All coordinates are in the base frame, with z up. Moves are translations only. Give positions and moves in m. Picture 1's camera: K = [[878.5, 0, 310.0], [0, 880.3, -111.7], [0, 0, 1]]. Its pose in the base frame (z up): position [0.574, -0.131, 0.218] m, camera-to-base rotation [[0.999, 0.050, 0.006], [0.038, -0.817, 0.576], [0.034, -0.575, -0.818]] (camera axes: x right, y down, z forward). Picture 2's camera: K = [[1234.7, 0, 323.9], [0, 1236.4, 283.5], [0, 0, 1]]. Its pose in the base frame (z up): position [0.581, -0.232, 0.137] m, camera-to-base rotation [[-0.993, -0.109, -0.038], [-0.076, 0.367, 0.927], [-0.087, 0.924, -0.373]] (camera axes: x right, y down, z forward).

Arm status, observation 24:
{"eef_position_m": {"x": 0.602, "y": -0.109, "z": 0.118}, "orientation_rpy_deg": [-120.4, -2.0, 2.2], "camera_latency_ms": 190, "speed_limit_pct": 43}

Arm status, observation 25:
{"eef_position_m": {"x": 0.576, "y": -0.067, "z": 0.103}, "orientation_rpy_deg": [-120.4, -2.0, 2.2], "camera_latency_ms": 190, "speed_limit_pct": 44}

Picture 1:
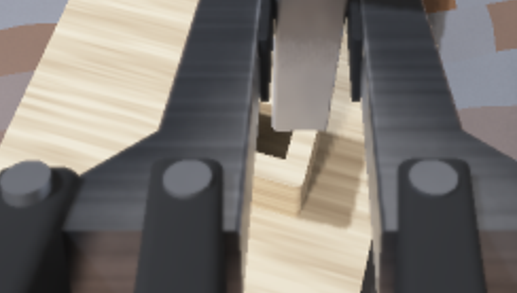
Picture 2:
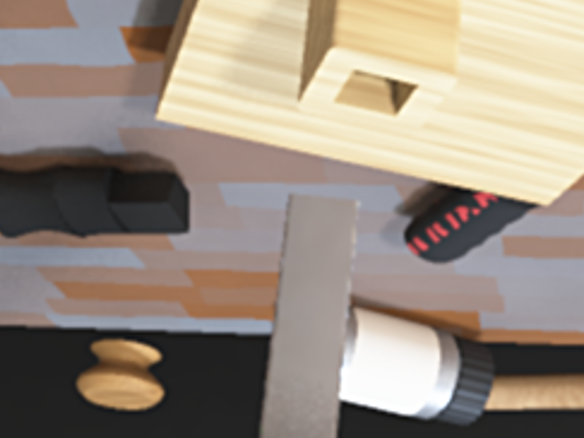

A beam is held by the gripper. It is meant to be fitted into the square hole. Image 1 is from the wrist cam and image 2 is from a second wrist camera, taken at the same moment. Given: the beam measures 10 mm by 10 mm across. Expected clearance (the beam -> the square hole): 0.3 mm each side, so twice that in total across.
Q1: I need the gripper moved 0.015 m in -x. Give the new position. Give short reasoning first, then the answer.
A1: Now at {"x": 0.576, "y": -0.067, "z": 0.103}
Move by {"x": -0.015, "y": 0.000, "z": 0.000}
x: 0.576 - 0.015 = 0.561
y: -0.067 + 0.000 = -0.067
z: 0.103 + 0.000 = 0.103
So: {"x": 0.561, "y": -0.067, "z": 0.103}

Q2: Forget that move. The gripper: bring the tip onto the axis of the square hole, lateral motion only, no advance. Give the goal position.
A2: {"x": 0.570, "y": -0.064, "z": 0.103}
